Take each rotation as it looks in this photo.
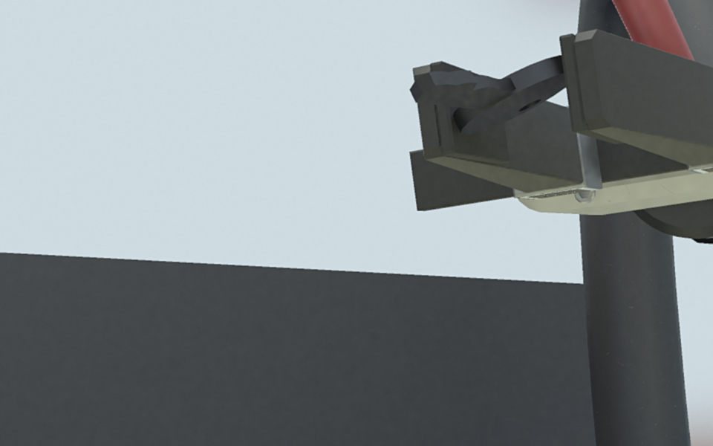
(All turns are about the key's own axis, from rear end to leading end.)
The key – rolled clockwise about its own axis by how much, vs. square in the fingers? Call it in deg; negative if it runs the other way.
-19
